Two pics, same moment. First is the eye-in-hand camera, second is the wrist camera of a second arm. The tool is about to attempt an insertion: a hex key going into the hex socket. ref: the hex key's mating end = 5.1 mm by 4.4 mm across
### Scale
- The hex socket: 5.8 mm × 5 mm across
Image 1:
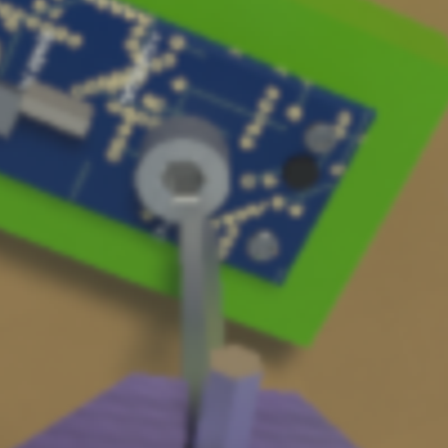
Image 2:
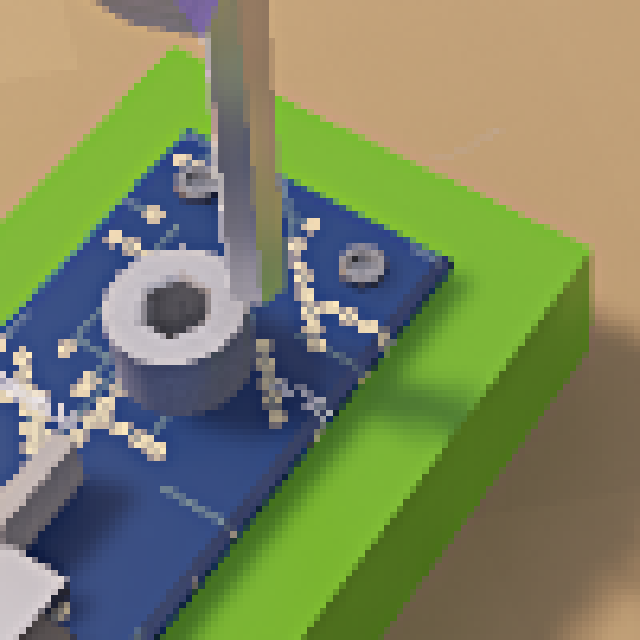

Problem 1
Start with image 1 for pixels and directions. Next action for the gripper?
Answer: Swing the hex key's rear end 2° towards the camera, pivoting on its tip. Twist it 18° clockwise, as seen from its rear end. Move the hex key 0.2 cm left and 0.6 cm towards the camera. Then push it straight in.
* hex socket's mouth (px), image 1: [182, 181]
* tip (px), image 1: [198, 231]
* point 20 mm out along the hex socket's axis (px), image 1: [180, 262]
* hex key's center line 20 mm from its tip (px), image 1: [201, 323]
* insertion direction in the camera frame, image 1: [0.01, -0.36, 0.93]
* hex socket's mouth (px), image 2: [175, 305]
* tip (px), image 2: [255, 283]
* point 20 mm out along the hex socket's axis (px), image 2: [141, 142]
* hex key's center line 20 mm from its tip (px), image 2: [242, 114]
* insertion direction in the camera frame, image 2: [0.01, 0.66, 0.75]
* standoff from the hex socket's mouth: 0.1 cm
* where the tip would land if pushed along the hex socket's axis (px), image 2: [257, 293]
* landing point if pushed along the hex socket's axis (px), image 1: [198, 225]
